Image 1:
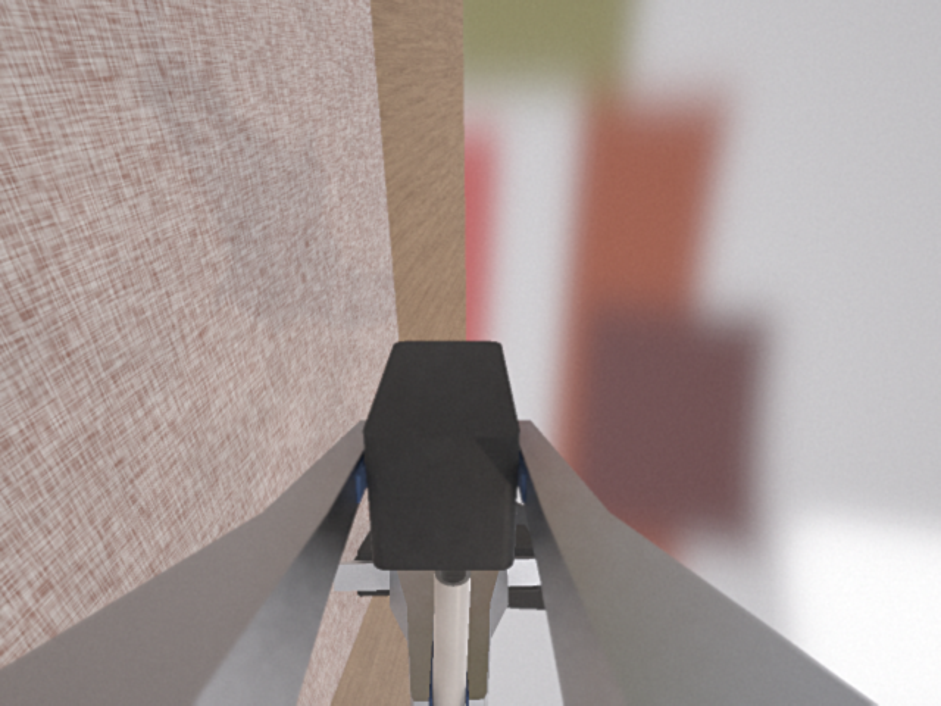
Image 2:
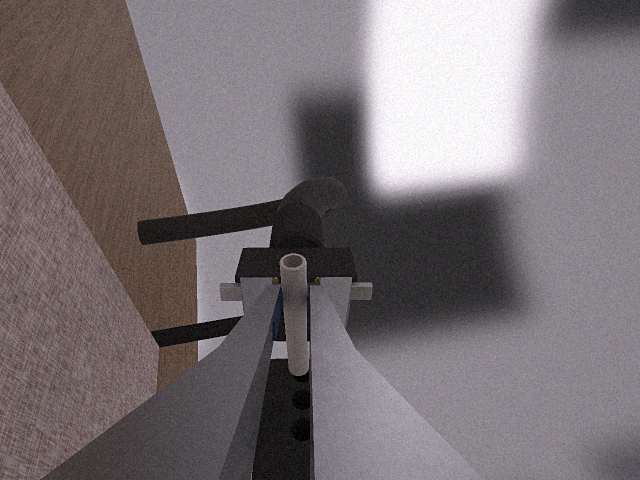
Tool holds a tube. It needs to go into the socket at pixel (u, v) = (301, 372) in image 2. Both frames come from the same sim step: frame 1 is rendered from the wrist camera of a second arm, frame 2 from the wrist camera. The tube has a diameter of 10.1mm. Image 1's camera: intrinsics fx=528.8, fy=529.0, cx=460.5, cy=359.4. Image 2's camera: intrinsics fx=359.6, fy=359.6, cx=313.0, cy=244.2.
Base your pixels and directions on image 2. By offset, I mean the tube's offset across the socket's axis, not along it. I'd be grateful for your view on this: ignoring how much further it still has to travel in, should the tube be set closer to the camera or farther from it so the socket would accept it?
farther
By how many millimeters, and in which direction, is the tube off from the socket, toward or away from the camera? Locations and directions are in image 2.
5 mm toward the camera
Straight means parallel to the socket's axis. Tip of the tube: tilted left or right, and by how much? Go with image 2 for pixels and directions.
Right by 2°
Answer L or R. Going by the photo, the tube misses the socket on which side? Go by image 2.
L
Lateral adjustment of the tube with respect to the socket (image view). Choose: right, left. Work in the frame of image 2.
Right
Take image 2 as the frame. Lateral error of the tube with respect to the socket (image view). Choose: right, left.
Left
